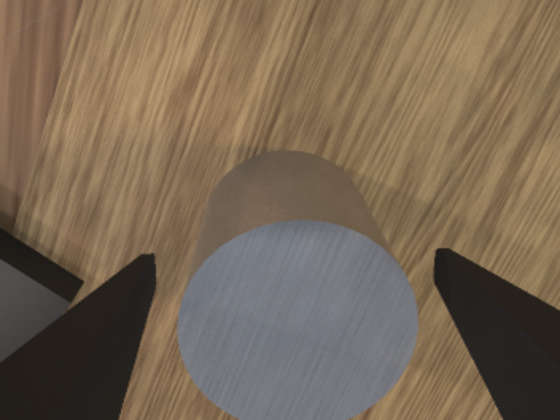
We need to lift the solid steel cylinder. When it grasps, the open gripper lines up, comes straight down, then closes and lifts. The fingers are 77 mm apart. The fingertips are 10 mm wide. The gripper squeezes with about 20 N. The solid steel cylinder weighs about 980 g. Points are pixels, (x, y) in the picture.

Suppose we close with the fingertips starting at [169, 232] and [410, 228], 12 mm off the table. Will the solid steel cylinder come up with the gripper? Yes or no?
Yes
